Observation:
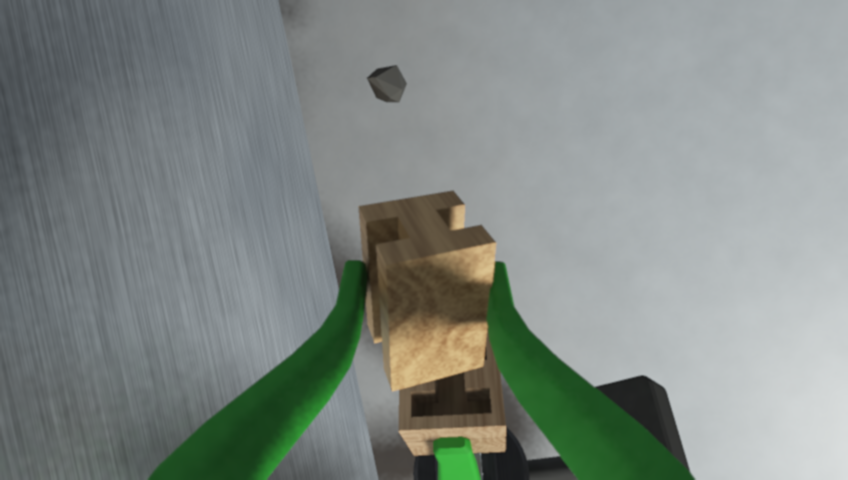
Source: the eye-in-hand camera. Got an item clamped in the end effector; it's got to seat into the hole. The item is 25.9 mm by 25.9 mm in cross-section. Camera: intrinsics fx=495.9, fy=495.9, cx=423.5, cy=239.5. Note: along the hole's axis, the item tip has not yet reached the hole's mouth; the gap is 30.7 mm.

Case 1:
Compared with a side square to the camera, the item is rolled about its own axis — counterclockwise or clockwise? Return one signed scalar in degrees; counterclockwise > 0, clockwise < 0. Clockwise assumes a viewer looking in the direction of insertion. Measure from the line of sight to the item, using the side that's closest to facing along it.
+19
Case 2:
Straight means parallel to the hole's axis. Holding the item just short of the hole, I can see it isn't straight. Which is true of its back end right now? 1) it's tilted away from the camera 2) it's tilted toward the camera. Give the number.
1
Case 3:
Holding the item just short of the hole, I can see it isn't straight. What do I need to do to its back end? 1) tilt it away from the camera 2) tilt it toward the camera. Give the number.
2
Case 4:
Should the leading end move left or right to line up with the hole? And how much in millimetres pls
Right, 5.4 mm
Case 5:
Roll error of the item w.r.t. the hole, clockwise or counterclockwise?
Counterclockwise
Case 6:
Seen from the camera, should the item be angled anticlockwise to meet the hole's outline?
No
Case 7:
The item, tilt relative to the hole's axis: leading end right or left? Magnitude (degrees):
Left, 12 deg
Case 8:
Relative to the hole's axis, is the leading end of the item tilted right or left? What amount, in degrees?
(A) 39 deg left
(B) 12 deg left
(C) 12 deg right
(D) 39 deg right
B
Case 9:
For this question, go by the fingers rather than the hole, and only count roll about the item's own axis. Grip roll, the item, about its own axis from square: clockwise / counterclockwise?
Counterclockwise
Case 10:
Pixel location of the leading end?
(422, 344)
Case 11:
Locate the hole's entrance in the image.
(449, 375)
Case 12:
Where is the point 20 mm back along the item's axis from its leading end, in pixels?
(423, 291)
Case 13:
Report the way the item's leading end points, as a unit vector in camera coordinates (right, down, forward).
[-0.01, 0.82, 0.57]
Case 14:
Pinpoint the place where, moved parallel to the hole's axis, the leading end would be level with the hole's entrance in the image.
(434, 381)
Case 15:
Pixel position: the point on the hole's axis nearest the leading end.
(440, 338)
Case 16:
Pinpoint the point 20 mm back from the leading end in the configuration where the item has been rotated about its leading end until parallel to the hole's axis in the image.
(412, 312)
